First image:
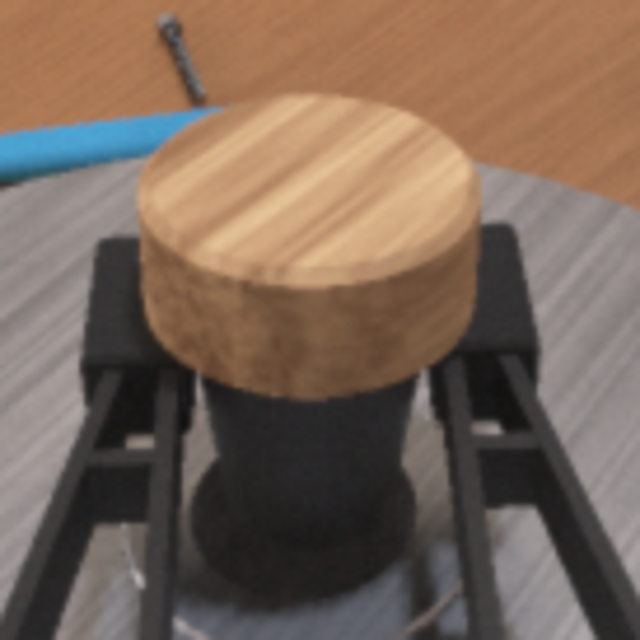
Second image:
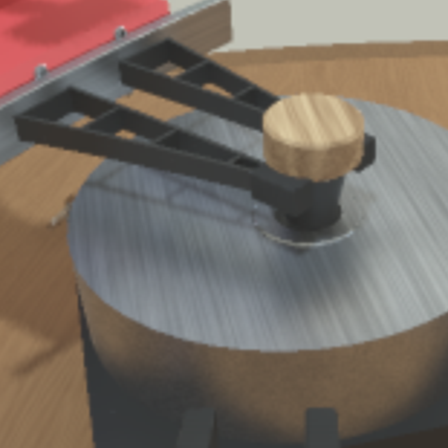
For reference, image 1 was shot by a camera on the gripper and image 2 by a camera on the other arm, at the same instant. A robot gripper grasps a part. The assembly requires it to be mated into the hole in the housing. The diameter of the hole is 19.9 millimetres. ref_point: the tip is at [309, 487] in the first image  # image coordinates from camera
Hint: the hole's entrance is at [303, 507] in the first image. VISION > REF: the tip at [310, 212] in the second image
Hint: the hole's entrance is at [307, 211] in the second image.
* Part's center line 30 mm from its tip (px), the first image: [309, 200]
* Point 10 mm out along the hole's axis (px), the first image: [299, 425]
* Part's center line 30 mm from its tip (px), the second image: [313, 125]
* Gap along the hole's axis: 0.7 mm
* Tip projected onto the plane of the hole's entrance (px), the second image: [310, 214]
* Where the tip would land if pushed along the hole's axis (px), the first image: [309, 492]
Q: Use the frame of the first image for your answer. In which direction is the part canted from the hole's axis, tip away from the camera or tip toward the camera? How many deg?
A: Toward, 4 deg
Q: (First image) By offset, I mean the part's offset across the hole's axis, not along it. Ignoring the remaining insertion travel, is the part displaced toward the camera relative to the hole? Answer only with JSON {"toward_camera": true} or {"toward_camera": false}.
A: {"toward_camera": false}
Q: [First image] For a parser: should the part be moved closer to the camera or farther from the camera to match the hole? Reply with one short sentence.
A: It should be moved closer to the camera.
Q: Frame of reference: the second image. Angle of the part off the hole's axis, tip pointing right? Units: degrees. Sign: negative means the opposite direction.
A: -2
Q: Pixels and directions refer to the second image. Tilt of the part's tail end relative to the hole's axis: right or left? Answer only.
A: Right
